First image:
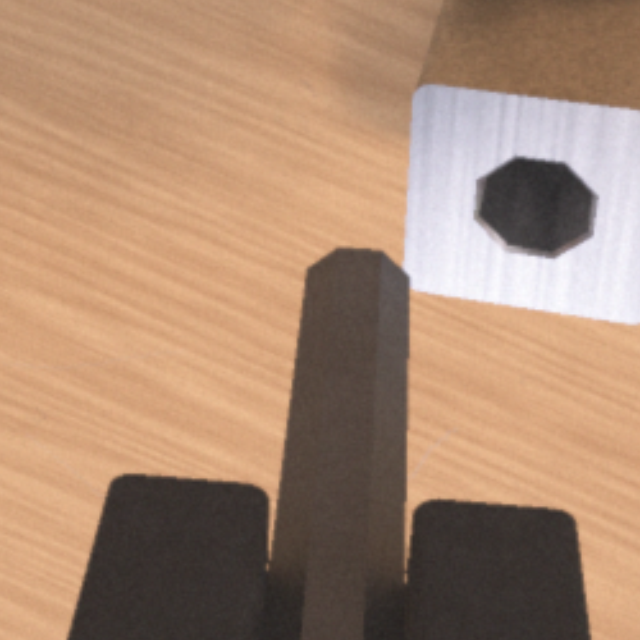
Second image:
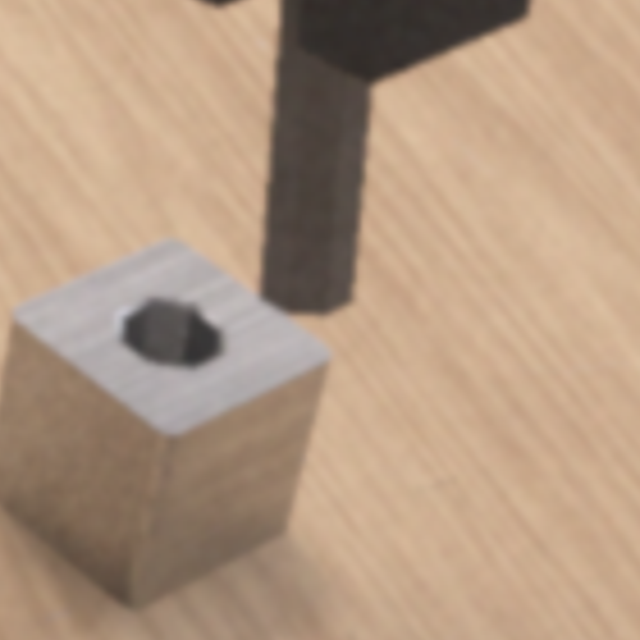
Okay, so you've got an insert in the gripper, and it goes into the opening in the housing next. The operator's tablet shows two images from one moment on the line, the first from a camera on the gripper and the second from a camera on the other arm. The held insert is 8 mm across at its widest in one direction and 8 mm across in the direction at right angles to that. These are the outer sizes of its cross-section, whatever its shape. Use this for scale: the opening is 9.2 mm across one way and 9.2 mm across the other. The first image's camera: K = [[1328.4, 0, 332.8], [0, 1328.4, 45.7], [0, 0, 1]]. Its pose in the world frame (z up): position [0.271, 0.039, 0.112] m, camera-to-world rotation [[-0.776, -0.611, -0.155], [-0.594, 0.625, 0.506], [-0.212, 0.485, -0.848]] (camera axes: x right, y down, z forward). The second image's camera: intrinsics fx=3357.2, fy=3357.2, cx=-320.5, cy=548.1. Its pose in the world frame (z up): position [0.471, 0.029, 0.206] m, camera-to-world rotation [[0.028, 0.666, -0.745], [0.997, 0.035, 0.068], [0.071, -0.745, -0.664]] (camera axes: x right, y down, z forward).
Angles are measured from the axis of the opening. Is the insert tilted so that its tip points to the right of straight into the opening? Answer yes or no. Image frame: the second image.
yes
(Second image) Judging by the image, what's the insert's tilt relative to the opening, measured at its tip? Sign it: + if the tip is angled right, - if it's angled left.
7.6°
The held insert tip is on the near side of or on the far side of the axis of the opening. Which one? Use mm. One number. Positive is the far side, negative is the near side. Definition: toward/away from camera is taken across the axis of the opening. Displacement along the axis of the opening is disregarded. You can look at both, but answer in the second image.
-6.9
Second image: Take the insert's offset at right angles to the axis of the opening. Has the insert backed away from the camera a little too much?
No
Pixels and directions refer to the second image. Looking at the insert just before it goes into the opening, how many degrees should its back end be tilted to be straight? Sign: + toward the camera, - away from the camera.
+4.4°
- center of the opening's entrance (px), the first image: (535, 208)
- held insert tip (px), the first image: (357, 289)
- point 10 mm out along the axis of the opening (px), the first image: (524, 284)
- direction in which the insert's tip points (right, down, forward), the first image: [0.06, -0.48, 0.87]
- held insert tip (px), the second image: (306, 291)
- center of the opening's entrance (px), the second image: (172, 332)
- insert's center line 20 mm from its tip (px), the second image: (323, 84)
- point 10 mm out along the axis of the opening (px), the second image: (190, 244)
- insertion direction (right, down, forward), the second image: [-0.07, 0.74, 0.66]
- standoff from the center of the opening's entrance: 12.5 mm
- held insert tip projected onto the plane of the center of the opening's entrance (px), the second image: (278, 403)
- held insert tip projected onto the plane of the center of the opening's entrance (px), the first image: (385, 196)
